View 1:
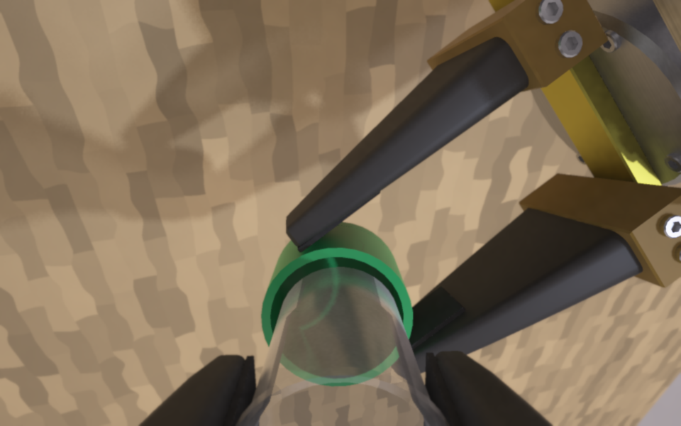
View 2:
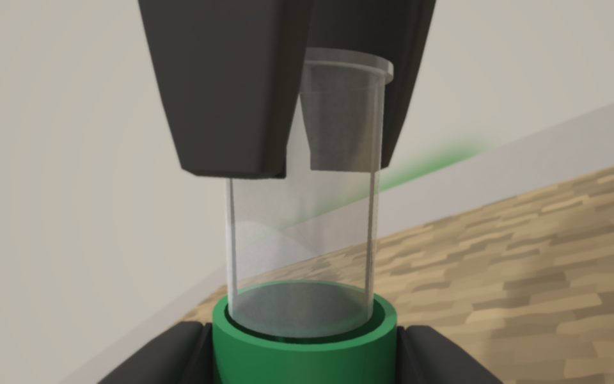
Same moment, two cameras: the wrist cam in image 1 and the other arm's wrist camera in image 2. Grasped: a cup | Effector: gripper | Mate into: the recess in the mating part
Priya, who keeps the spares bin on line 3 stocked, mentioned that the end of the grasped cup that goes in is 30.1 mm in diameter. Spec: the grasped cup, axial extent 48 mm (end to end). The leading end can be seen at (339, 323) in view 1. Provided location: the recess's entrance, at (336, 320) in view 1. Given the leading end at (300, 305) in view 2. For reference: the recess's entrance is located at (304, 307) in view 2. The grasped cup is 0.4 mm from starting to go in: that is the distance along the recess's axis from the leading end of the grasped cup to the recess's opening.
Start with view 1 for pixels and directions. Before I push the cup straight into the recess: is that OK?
Yes. It's lined up and straight, so slide it straight in.
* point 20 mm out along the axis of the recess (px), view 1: (337, 365)
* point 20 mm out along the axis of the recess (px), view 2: (305, 213)
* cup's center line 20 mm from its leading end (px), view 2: (301, 211)
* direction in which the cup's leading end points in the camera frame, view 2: [-0.01, 0.99, 0.10]
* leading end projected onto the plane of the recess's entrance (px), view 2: (300, 307)
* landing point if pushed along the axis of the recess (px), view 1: (339, 322)
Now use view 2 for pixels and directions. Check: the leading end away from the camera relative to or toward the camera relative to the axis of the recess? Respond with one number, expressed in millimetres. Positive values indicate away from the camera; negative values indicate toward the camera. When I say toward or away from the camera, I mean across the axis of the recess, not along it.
-0.1
